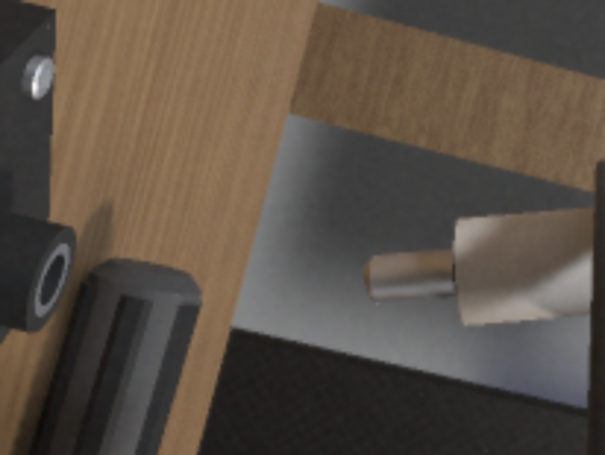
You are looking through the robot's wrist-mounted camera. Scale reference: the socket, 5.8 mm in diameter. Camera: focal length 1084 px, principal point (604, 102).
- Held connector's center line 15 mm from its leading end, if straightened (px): (494, 310)
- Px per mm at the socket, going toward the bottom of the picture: 9.6
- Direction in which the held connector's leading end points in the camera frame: [-1.00, 0.09, 0.00]
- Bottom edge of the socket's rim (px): (42, 305)
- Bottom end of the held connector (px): (368, 279)
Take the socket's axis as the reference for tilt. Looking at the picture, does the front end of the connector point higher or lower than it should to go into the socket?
lower
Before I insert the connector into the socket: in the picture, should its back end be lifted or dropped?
Dropped
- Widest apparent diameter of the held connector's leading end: 33 px
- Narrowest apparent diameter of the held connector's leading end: 8 px
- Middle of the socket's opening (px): (52, 279)
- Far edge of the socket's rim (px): (60, 280)
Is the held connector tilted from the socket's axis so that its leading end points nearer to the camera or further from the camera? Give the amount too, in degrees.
12.2° further
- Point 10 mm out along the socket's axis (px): (144, 301)
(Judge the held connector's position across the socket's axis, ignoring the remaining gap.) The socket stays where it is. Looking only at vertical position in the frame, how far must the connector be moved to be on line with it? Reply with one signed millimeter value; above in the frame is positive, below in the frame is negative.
-8 mm
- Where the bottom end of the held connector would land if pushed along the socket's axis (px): (80, 210)
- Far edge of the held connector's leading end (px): (372, 280)
